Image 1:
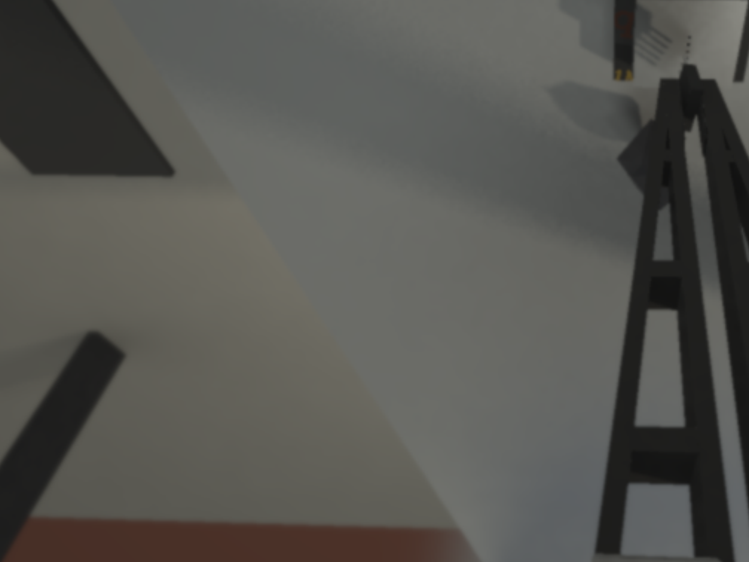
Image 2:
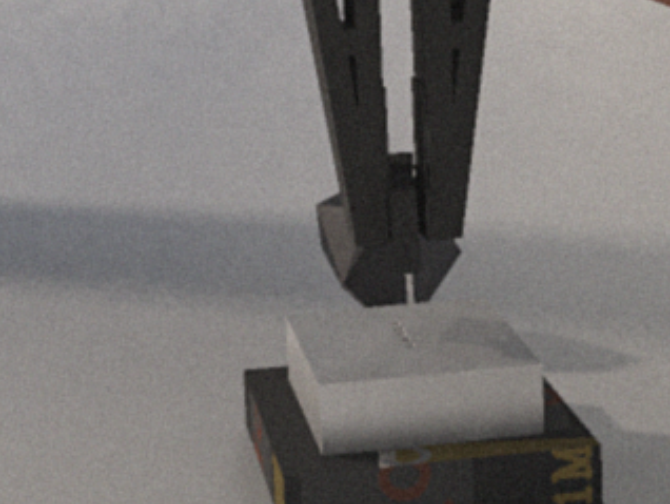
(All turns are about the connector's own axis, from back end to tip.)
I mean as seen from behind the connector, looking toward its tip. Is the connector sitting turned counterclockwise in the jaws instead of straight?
no
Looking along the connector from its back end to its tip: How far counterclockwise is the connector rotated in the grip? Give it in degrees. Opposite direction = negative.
-10
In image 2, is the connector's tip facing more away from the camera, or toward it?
away
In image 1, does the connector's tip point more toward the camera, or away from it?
away
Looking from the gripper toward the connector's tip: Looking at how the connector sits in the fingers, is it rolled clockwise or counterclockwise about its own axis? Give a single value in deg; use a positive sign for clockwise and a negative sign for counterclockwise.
10
